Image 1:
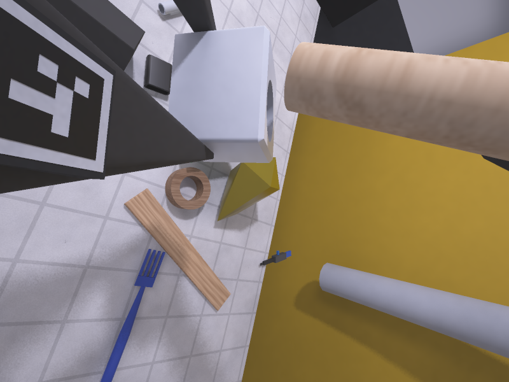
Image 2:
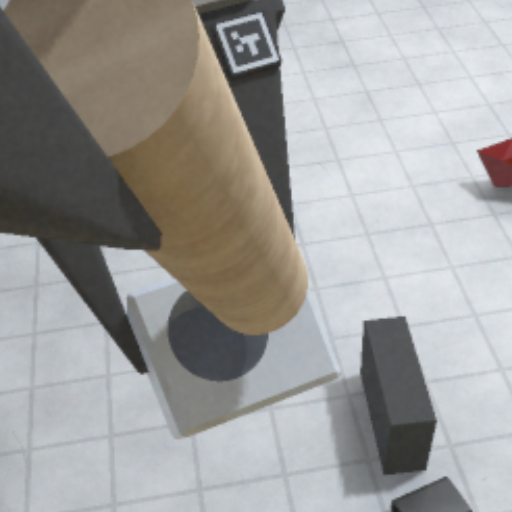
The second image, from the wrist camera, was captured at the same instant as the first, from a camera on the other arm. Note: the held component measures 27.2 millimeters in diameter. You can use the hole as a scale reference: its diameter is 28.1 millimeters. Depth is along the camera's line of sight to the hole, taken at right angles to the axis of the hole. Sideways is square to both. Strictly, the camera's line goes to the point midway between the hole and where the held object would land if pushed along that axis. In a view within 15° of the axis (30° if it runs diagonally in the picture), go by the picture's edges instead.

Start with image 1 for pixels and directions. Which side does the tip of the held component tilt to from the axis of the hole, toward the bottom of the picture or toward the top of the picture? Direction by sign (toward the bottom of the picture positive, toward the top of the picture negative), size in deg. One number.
-11.5
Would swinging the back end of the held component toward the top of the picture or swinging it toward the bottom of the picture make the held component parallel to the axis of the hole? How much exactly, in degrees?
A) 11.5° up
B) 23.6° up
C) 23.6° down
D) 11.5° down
A
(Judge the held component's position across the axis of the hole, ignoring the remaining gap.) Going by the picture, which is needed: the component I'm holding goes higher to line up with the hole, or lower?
lower
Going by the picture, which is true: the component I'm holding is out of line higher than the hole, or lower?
higher
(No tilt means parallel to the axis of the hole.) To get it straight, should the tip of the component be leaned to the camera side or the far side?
Lean it 18.4° to the camera side.
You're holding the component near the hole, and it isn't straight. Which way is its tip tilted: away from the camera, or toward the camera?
away
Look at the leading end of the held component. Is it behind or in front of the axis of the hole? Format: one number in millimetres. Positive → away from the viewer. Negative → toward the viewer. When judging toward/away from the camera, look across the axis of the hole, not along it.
-0.4
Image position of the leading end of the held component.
(297, 78)
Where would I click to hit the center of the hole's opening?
(270, 112)
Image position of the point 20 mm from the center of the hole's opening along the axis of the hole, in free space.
(313, 111)
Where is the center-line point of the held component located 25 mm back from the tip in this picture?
(355, 88)
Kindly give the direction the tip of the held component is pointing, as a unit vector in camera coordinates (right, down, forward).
[-0.86, -0.35, 0.36]
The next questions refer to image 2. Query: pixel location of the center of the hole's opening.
(218, 330)
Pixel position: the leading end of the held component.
(256, 283)
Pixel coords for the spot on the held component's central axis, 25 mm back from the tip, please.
(234, 252)
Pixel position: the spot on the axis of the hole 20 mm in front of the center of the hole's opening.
(228, 317)
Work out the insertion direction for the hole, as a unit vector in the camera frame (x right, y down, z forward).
[-0.21, 0.02, 0.98]
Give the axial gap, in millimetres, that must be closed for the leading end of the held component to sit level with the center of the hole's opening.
12.0 mm
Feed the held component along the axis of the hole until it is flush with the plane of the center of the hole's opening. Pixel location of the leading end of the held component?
(249, 293)
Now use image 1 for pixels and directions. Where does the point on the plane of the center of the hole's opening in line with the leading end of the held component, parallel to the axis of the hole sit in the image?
(270, 80)
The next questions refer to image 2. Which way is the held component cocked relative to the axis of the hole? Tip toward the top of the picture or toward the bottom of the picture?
down
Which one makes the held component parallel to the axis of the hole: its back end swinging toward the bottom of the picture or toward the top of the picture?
down
